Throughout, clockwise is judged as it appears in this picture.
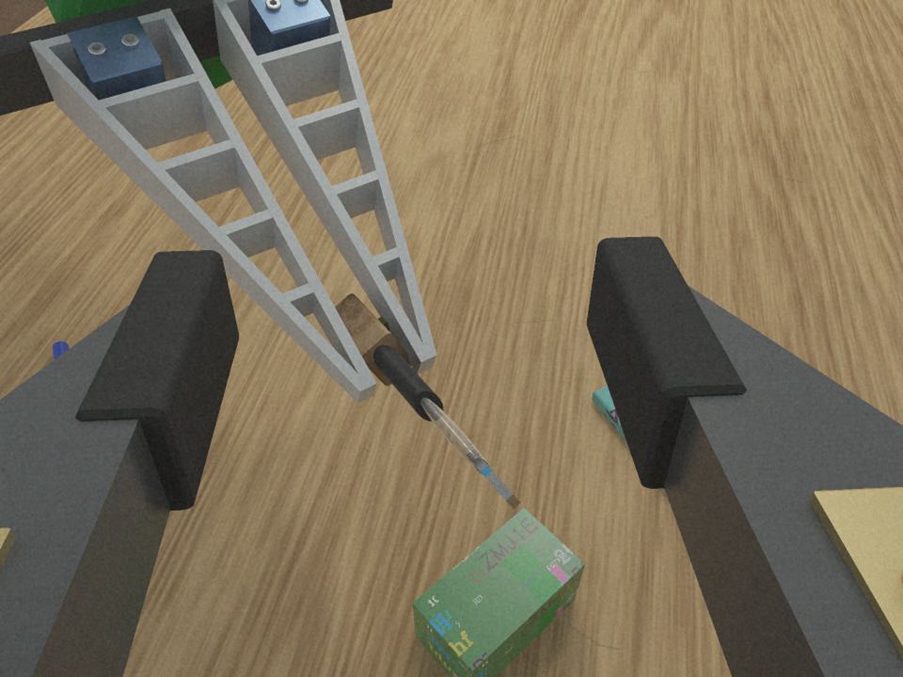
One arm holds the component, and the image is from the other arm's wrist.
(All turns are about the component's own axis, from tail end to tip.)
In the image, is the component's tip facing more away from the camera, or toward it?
toward
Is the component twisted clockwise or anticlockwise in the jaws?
anticlockwise
